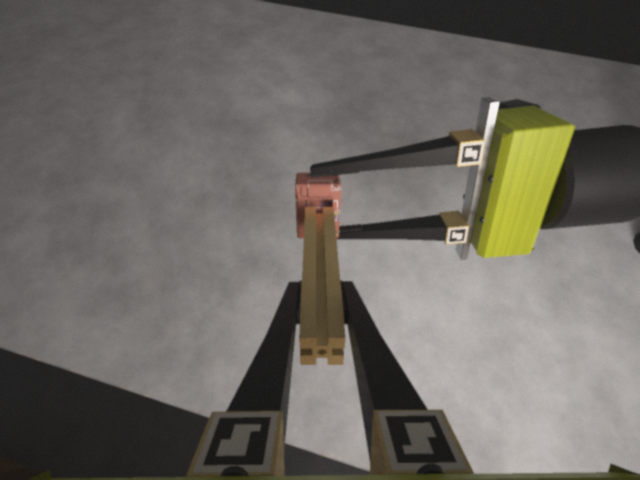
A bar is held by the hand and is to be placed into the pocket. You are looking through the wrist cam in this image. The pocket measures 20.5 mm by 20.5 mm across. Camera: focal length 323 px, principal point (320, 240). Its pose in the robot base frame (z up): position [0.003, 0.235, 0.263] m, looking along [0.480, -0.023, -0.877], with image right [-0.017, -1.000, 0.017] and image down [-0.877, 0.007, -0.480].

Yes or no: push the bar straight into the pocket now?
Yes. It's lined up and straight, so push it straight in.
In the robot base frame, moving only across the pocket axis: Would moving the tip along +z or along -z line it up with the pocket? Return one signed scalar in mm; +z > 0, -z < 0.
0.0
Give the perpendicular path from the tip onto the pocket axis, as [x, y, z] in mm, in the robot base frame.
[0.0, 0.0, 0.0]
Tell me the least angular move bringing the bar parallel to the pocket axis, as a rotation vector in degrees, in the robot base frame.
[0, 0, 0]
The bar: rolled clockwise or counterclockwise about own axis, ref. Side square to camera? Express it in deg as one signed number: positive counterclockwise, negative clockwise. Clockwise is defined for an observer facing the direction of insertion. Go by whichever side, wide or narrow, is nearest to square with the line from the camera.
-1
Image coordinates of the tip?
(319, 218)
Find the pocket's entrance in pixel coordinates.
(319, 211)
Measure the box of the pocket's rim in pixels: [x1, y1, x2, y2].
[305, 199, 333, 222]
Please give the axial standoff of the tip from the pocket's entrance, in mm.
10.1 mm
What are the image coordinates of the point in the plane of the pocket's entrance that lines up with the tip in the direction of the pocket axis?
(319, 211)
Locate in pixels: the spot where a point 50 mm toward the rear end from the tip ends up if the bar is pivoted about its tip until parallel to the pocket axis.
(320, 263)
